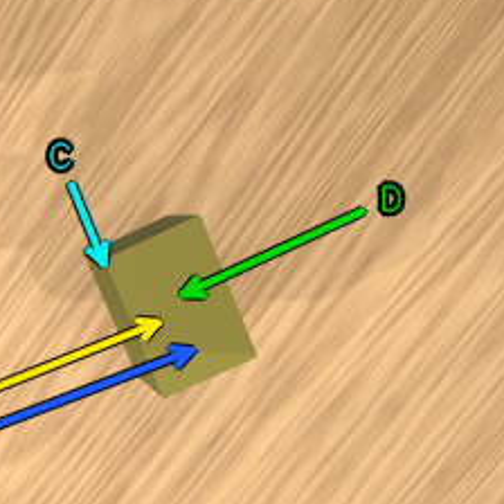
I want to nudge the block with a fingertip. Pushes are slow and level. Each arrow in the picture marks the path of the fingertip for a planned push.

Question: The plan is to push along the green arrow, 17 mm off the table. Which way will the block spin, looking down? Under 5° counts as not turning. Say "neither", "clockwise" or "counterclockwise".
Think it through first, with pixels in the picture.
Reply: The push goes from (362, 211) to (183, 294).
In the picture, it goes mostly left.
The center of mass is at (165, 302).
The push's line passes through the center of mass.
Pushing left, through the center of mass, slides it with almost no turn.
Answer: neither
